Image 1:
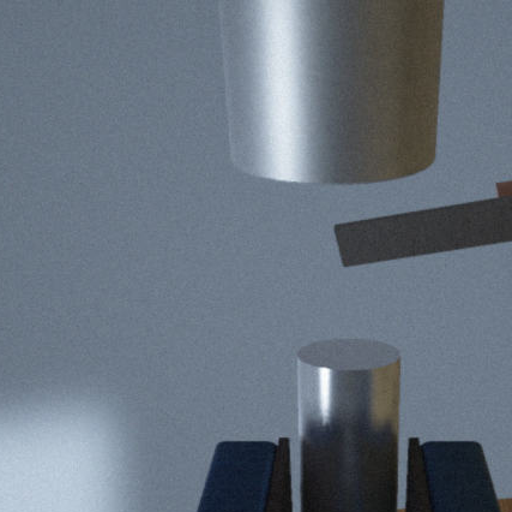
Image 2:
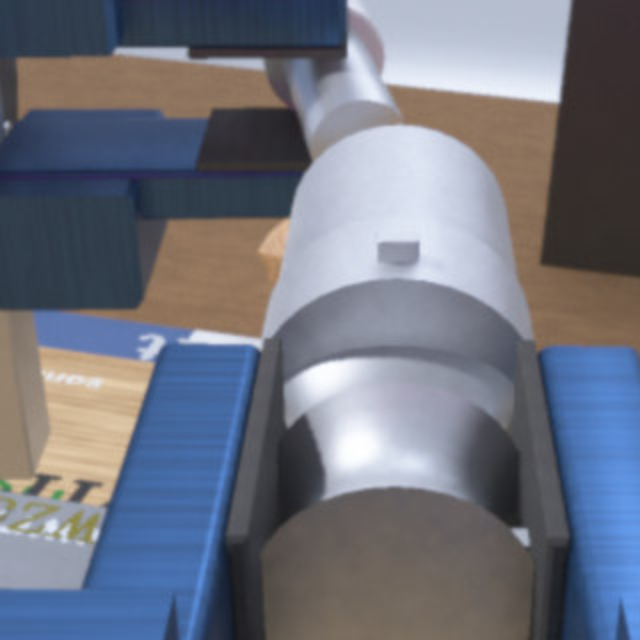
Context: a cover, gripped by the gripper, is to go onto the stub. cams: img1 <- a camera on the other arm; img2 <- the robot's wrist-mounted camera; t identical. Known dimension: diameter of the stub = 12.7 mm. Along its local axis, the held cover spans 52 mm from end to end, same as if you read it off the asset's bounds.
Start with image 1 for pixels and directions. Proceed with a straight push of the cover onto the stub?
No. Swing the cover's rear end 12 degrees away from the camera, pivoting on its leading end. Move the cover 1.7 mm right. Then push it straight on.
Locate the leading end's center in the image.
(333, 157)
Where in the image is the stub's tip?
(348, 353)
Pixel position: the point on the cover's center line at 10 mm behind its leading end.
(332, 64)
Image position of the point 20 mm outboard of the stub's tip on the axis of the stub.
(348, 186)
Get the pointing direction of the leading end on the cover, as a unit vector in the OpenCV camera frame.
[0.00, 0.89, 0.46]
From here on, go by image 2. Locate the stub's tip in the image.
(360, 146)
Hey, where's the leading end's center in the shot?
(399, 221)
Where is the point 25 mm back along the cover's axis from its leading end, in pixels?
(397, 359)
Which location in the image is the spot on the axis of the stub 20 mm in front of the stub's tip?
(391, 221)
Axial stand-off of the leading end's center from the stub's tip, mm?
23.3 mm
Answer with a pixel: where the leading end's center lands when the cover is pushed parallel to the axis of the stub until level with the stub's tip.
(361, 133)
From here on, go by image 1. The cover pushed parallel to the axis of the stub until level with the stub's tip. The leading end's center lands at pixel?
(334, 353)
